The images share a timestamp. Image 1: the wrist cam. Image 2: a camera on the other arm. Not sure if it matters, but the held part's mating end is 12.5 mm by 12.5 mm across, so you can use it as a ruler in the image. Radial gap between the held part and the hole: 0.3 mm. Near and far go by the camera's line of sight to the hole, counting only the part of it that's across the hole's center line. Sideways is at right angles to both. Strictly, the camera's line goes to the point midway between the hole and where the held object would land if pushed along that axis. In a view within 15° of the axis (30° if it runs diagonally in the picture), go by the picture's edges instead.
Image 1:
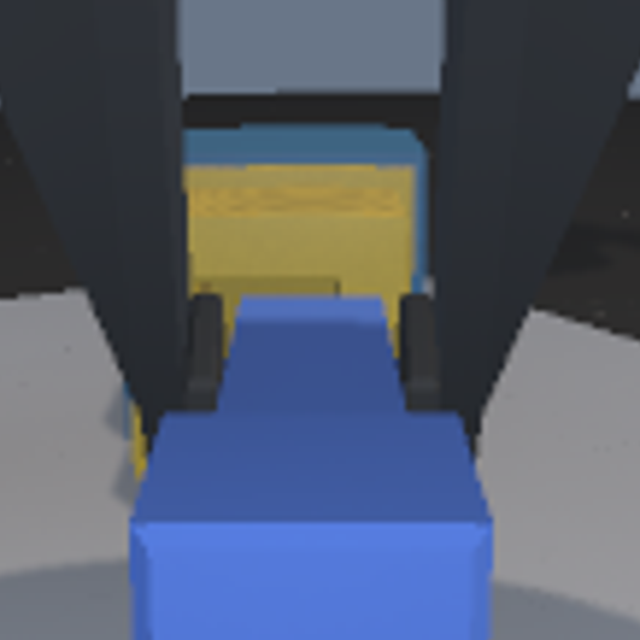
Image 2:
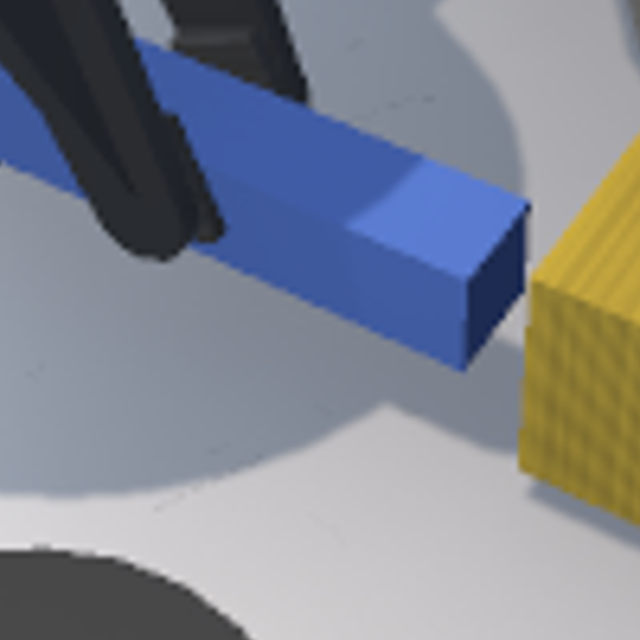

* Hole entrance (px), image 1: [266, 347]
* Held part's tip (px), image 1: [311, 362]
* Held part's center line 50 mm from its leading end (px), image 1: [311, 509]
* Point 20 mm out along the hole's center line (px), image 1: [261, 392]
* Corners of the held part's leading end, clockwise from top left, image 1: [240, 296], [381, 296], [379, 428], [242, 428]
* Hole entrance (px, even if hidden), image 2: [586, 289]
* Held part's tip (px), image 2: [497, 286]
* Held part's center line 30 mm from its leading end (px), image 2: [242, 175]
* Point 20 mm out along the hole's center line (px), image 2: [411, 215]
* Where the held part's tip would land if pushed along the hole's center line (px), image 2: [566, 316]
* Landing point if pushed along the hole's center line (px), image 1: [311, 346]
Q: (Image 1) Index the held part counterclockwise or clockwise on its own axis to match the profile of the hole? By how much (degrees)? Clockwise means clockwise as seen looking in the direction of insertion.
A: 0.0°
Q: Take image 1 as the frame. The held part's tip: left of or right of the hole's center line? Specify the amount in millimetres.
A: Right, 4.2 mm
